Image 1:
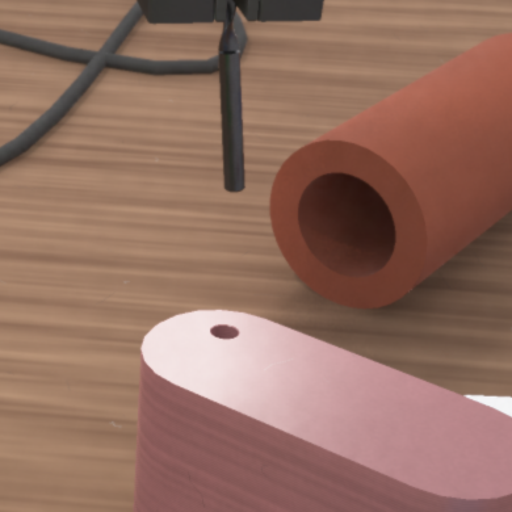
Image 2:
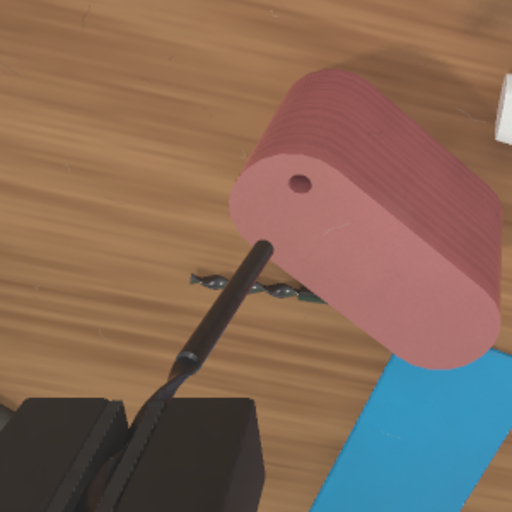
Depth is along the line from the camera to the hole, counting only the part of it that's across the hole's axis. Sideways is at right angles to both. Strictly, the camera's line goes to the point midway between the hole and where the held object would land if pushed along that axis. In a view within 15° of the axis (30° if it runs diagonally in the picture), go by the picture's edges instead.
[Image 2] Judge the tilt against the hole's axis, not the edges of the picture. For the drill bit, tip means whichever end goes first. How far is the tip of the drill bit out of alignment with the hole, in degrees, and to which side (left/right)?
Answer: 7 degrees, right
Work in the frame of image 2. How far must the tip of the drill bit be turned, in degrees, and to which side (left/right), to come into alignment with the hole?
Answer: 7 degrees, left
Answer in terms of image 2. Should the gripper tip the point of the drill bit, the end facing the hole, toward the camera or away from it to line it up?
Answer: Toward the camera
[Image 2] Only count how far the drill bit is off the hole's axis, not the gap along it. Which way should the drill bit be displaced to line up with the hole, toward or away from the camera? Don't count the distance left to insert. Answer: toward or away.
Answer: away
